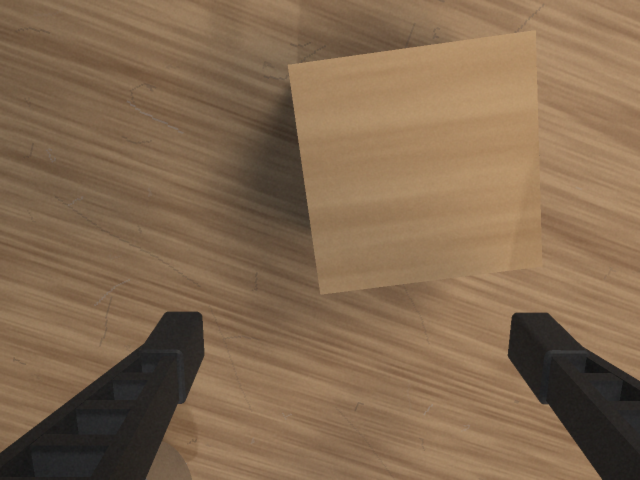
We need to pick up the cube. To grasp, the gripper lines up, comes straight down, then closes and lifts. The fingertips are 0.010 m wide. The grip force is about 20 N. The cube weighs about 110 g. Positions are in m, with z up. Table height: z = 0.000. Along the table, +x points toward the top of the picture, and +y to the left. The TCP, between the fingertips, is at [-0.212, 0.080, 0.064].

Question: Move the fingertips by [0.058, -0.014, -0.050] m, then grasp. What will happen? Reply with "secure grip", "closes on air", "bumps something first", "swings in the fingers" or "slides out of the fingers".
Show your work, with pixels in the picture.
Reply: Open fingertips: [269, 88] and [516, 89]
Their height above the table: 0.014 m
Way in: clear.
The fingers overlap it by 0.042 m from their tips.
Width at the pads: 0.057 m
Once gripped, the pads press on it about 5° from head-on.
Weight: about 110 g
Center of mass: [403, 156], 0.019 m horizontally from the middle of where it's gripped
The pads can hold that.
Answer: secure grip

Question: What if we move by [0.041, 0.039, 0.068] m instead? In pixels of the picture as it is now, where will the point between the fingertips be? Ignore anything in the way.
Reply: [49, 255]

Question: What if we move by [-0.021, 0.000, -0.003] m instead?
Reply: [354, 405]

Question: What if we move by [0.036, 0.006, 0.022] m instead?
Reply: [335, 211]
